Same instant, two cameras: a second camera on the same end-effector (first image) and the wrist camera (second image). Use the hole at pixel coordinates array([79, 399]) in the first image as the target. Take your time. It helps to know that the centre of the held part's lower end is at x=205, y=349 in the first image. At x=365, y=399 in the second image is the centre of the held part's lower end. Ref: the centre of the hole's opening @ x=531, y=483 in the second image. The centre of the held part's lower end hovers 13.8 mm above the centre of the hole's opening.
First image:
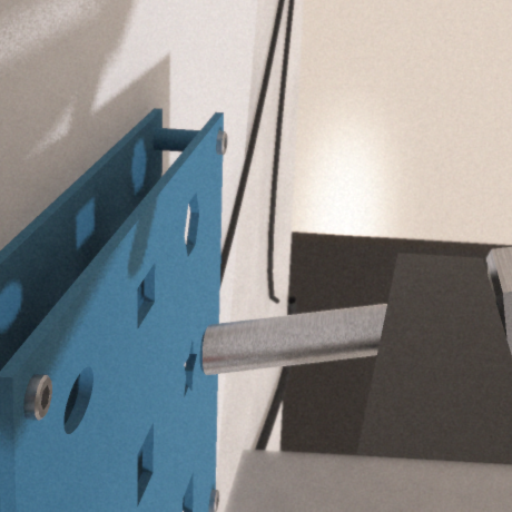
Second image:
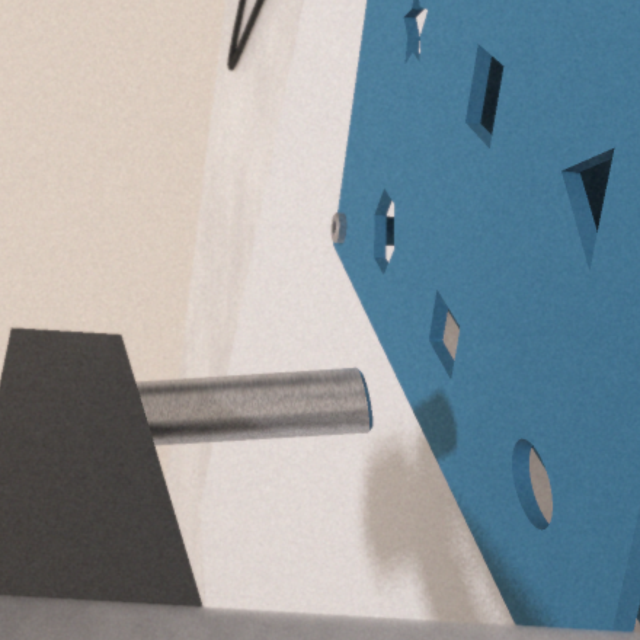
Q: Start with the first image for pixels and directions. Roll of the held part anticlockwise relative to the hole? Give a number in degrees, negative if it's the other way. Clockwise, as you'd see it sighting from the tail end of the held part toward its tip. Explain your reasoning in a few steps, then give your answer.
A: Across its tip, its midline runs from x=203, y=334 to x=208, y=364
Matched to the hole, that would run from x=203, y=334 to x=208, y=365
So it's rolled about 2° anticlockwise
Answer: 2
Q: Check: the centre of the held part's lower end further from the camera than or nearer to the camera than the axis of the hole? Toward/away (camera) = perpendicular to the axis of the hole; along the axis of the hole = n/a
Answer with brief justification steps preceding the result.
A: The first image: tip at x=205, y=349, hole at x=79, y=399
The second image: tip at x=365, y=399, hole at x=531, y=483
Let g be the gap along the axis, d the offset away from the first image's camera, and s the offset downward in the first image
s ≈ -7.9 mm
In the first image it looks 17.0 mm out along the axis: 0.96 g + 0.28 d + 0.01 s = 17.0
In the second image it looks -8.2 mm across the axis (down is positive): -0.88 d - 0.48 s = -8.2
Solving: g = 13.8 mm, d = 13.6 mm
Answer: Further
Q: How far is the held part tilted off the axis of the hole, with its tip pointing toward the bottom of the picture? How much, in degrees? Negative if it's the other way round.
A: 10
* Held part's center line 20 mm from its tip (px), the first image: x=337, y=334
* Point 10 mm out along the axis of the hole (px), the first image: x=152, y=403
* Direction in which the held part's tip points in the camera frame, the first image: [-0.99, 0.11, -0.03]
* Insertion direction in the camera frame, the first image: [-1.00, -0.06, -0.02]
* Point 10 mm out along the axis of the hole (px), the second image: x=435, y=477
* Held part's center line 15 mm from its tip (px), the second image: x=234, y=407
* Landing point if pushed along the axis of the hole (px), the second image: x=485, y=406
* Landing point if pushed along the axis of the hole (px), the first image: x=114, y=344
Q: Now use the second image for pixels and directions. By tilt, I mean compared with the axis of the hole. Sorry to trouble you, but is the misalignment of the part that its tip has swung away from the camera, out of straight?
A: No
